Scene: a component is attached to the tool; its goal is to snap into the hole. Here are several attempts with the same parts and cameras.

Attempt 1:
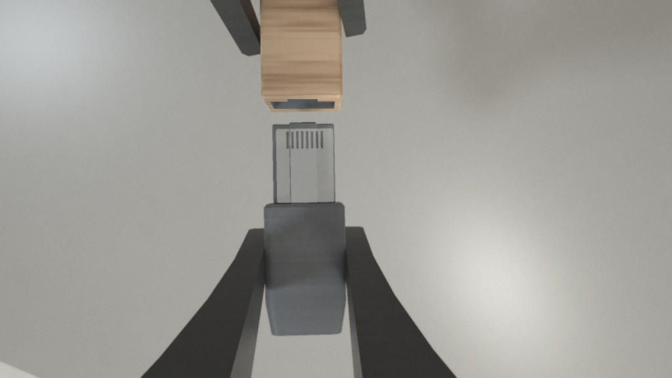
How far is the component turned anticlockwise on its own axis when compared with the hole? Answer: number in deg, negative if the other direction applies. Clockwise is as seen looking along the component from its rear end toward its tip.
0
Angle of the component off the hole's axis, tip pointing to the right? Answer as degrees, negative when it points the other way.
0
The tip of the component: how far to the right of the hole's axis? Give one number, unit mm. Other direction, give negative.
0.0
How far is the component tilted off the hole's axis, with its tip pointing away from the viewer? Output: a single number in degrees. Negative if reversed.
0
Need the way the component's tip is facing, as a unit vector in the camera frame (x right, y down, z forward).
[-0.02, -1.00, 0.00]

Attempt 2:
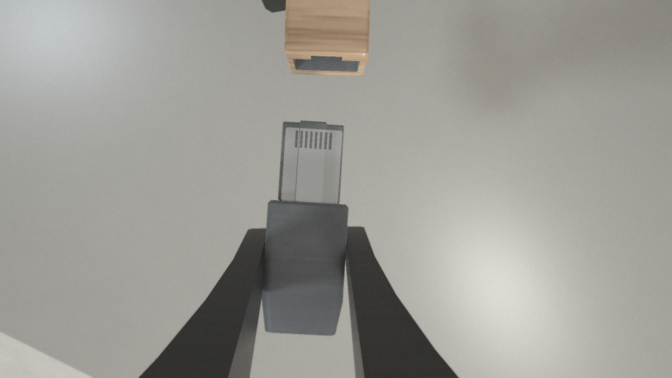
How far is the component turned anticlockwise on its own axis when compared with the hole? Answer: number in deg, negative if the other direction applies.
-1
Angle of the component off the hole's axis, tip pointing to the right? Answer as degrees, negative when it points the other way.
2
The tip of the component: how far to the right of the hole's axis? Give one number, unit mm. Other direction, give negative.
-2.1
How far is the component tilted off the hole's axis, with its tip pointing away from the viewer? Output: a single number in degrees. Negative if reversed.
2
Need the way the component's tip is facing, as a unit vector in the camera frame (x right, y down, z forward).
[0.06, -1.00, 0.03]

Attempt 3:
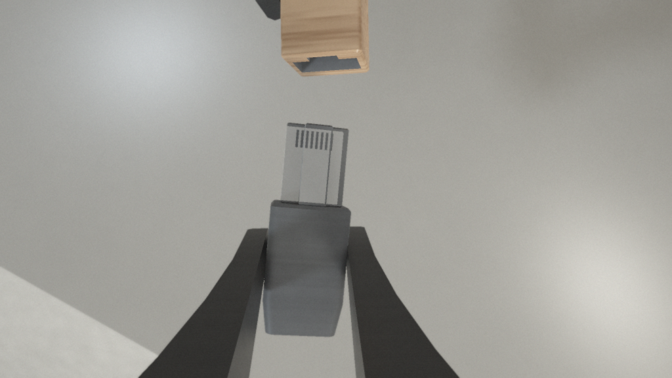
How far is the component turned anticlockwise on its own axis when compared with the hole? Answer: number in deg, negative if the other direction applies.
-18
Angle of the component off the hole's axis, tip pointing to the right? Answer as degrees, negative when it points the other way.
6
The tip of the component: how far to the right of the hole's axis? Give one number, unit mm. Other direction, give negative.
-2.3
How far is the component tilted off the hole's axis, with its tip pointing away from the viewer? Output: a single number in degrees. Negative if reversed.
-2
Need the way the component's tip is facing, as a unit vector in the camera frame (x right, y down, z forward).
[0.09, -1.00, -0.02]

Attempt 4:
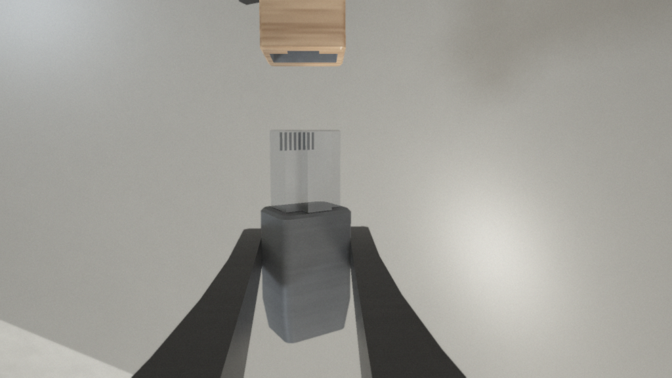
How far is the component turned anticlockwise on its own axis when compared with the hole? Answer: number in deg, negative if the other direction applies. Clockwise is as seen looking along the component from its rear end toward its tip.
-30
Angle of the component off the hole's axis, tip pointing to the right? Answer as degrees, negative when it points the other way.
0
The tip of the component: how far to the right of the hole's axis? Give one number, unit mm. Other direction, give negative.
0.0
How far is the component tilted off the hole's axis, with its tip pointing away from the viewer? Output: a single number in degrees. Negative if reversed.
-4
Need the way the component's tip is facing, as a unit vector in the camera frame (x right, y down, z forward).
[0.00, -0.99, -0.14]

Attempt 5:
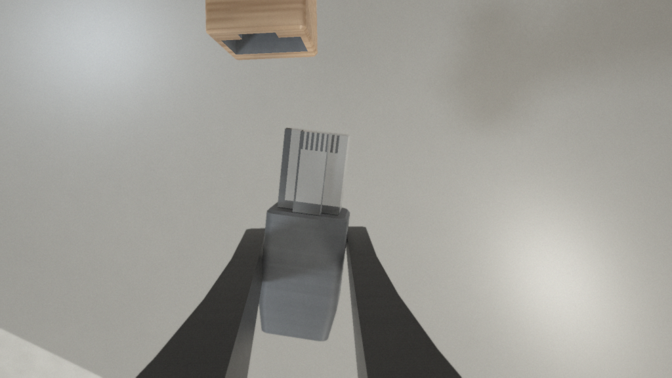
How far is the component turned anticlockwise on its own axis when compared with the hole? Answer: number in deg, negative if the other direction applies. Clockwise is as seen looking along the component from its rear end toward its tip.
0
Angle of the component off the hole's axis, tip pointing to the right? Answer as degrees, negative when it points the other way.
7
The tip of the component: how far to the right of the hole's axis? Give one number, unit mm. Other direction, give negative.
8.7
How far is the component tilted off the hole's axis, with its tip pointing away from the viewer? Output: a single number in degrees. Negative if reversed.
-9
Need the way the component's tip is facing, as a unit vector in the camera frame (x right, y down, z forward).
[0.11, -0.98, -0.16]

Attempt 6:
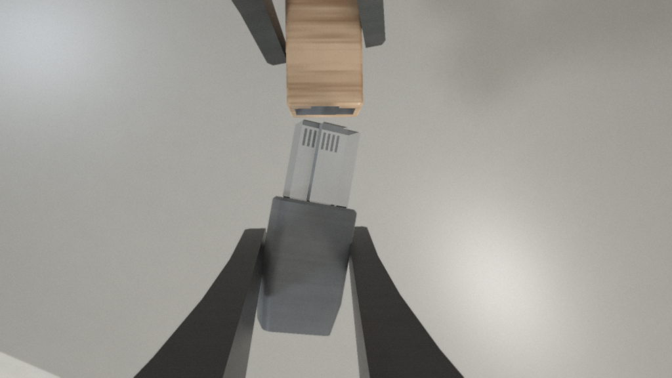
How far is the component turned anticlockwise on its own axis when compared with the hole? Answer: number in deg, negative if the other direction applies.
-16
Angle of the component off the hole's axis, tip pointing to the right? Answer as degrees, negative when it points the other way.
11
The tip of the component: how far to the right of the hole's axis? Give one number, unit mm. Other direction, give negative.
0.5
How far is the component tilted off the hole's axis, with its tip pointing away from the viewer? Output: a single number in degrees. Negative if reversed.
2
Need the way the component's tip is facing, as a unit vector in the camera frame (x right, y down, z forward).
[0.17, -0.98, 0.04]

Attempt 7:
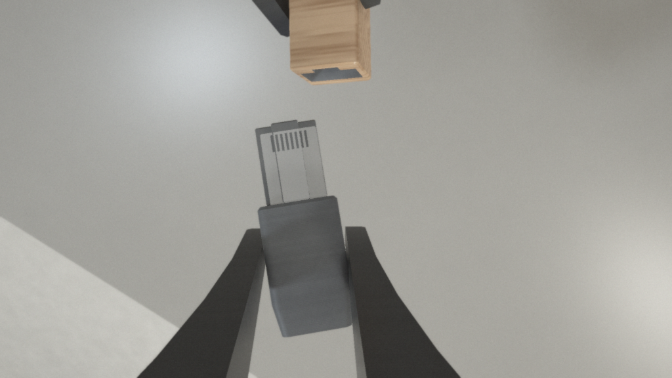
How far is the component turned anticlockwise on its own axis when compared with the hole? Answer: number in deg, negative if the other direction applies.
-18
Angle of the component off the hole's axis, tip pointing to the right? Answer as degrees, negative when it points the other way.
-8
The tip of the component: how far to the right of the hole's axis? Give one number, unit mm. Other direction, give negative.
-9.7
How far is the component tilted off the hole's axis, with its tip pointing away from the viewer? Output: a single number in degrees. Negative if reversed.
3
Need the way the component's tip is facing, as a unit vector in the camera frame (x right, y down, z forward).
[-0.16, -0.99, 0.05]

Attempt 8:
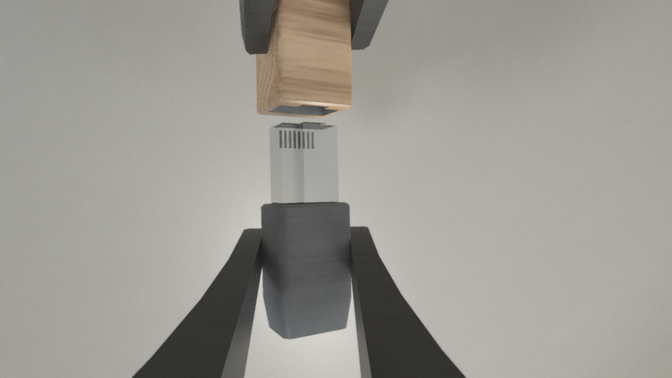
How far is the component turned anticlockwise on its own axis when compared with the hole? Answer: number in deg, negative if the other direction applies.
0
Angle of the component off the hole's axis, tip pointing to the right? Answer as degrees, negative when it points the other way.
0
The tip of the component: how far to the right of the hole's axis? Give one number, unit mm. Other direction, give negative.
-0.1
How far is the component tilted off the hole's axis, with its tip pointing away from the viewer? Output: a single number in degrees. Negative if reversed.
0
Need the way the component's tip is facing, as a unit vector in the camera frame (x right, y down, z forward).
[-0.02, -1.00, 0.00]
